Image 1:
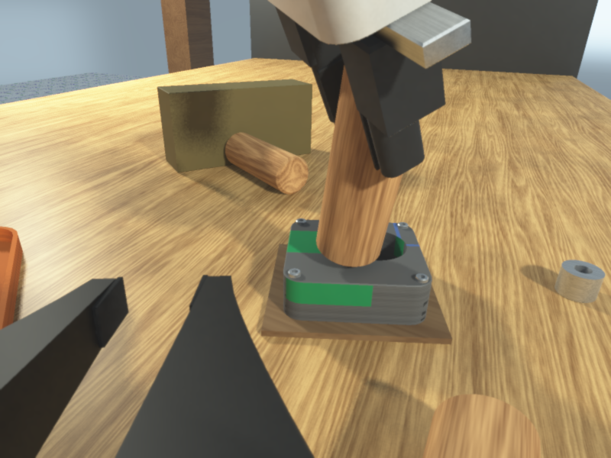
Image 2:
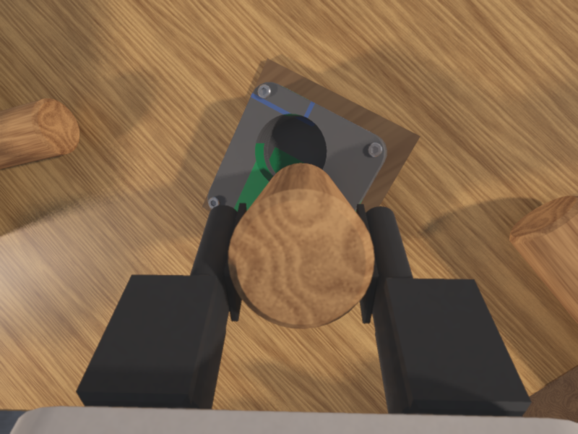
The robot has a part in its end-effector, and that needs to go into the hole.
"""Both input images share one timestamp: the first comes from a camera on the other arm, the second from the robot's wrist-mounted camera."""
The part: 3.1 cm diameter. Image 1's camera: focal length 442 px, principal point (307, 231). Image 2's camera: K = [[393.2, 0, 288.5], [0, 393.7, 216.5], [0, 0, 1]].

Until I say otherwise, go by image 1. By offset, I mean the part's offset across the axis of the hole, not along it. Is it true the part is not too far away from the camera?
Yes
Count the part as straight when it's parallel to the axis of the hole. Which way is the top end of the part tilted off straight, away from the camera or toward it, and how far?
Toward the camera, 12.3 degrees
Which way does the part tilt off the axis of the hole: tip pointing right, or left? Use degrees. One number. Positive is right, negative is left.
-6.9
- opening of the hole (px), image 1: (374, 244)
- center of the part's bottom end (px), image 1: (347, 247)
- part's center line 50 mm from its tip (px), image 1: (368, 156)
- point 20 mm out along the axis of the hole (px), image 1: (377, 208)
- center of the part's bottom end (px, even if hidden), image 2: (301, 198)
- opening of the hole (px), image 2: (289, 152)
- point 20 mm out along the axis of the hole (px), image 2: (276, 152)
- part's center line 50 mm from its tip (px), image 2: (301, 222)
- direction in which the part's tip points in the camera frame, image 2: [0.03, -0.19, 0.98]
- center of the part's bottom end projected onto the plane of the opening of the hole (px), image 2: (304, 196)
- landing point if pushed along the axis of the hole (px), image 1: (347, 257)
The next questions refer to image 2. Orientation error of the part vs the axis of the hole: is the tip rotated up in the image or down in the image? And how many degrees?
up, 4.7°
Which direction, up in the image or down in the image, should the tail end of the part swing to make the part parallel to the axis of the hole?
up
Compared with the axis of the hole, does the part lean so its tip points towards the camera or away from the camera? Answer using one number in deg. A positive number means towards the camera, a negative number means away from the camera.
-13.3
